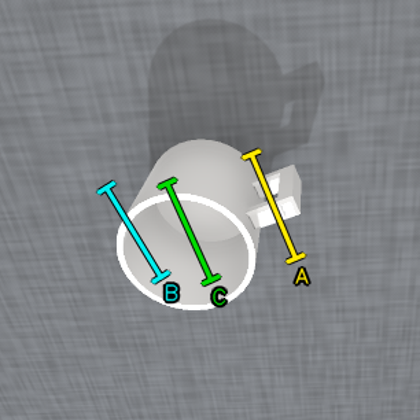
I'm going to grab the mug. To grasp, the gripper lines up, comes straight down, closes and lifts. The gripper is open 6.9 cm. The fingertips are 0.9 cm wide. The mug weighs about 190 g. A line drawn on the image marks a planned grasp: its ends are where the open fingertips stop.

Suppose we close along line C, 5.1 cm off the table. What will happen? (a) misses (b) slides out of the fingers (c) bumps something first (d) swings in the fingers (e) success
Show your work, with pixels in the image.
Open fingertips: (167, 183) and (211, 280)
Way in: a finger hits the mug at (162, 199).
Answer: c
